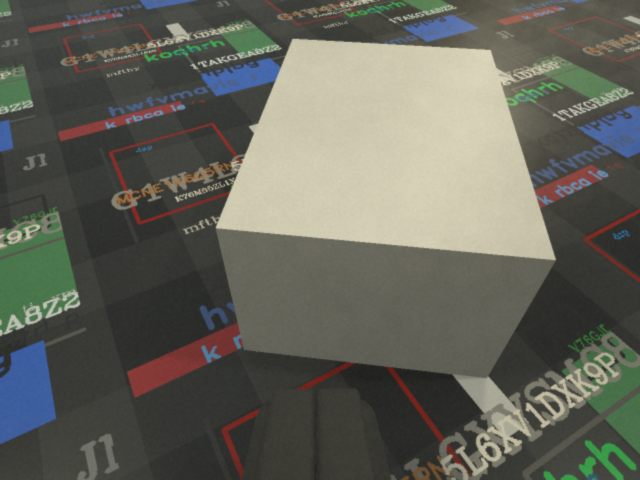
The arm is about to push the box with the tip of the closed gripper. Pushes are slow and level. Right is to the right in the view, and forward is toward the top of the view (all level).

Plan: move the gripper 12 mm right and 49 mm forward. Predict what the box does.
It slides along with almost no turn.

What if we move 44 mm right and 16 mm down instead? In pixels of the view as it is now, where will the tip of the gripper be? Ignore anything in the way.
(496, 466)
